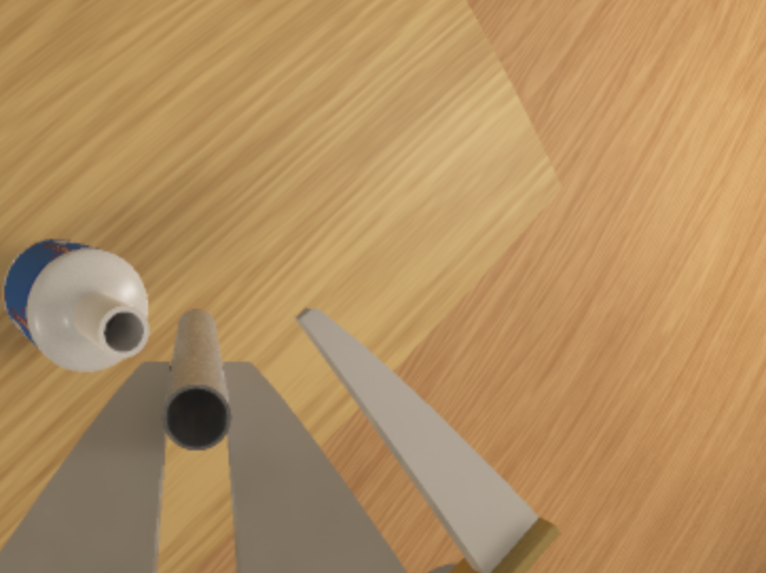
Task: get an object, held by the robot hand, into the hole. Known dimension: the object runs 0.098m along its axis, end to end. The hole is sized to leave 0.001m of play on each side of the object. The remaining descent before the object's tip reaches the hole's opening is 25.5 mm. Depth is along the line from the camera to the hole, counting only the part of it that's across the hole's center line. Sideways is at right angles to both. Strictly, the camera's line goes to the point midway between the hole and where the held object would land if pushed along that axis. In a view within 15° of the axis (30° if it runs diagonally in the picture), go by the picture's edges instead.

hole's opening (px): (124, 332)
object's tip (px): (196, 327)
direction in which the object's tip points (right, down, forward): [0.00, -0.19, 0.98]
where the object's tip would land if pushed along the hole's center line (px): (163, 312)
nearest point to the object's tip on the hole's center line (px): (153, 349)
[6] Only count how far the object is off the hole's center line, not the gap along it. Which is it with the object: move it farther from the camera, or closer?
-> Move it closer to the camera, 9 mm.
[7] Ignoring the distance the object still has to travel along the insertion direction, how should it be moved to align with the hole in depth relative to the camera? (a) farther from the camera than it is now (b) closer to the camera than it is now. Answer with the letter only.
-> b
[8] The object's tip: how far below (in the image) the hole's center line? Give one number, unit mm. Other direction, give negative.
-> -11
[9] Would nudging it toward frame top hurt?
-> Yes
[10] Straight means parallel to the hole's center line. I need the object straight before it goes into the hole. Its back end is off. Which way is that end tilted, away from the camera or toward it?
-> Toward the camera.
